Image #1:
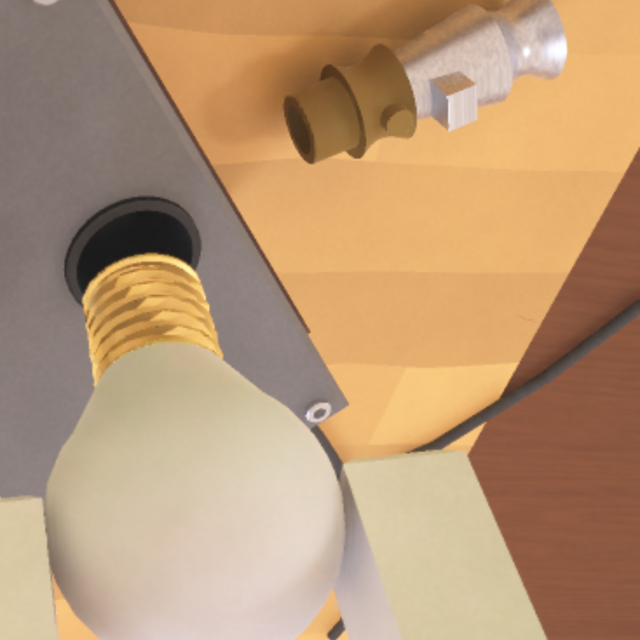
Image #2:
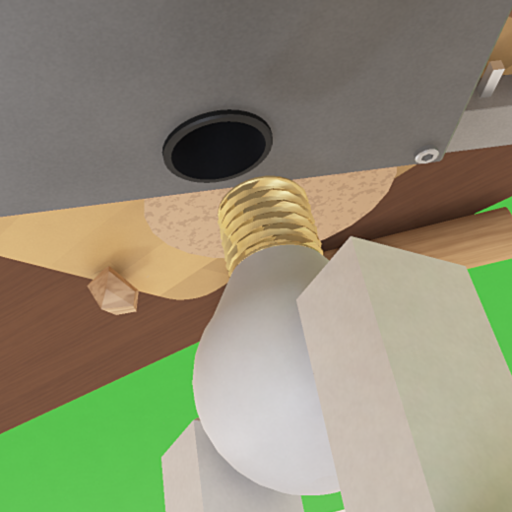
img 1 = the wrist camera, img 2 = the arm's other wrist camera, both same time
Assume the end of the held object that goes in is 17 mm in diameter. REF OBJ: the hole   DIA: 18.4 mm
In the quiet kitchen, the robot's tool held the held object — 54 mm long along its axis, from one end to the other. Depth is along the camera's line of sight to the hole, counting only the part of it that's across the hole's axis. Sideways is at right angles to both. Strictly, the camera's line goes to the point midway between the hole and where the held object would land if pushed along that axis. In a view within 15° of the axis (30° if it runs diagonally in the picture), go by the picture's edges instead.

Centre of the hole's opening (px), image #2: [218, 152]
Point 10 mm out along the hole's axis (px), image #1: [156, 301]
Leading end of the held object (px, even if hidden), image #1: [142, 296]
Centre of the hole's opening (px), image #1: [135, 263]
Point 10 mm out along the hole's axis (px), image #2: [227, 195]
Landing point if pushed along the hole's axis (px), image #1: [112, 242]
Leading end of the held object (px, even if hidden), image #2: [261, 206]
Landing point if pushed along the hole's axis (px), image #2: [248, 145]
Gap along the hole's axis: 14 mm
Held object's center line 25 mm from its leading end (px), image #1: [172, 437]
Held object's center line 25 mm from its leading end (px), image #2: [287, 316]

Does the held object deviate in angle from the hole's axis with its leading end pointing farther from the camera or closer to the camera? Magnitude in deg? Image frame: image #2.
12° farther

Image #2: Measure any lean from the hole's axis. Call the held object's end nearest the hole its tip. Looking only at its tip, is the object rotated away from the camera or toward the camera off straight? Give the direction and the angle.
Away from the camera, 12°

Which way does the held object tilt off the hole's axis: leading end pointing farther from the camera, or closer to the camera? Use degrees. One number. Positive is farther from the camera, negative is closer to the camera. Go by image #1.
-3
